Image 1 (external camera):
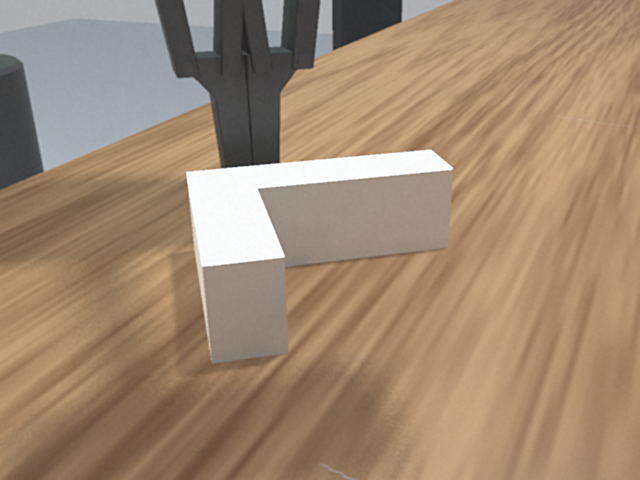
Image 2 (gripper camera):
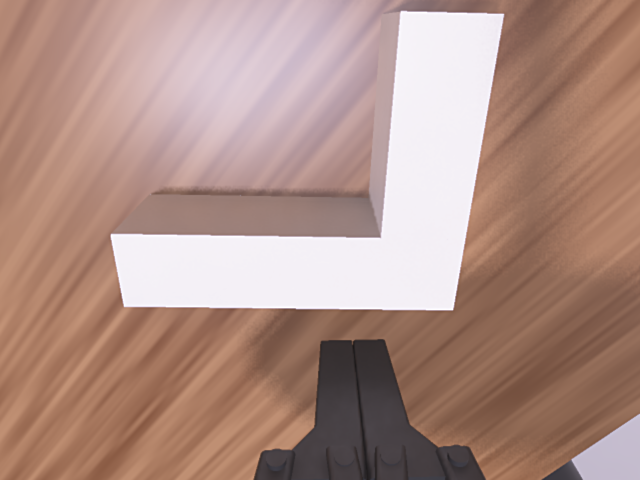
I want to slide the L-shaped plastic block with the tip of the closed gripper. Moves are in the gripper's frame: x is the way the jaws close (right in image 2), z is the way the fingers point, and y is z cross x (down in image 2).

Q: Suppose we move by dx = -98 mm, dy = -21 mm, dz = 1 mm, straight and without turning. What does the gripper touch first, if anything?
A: Nothing

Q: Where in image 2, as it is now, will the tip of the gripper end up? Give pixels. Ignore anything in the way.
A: (20, 314)

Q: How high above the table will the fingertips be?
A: 17 mm
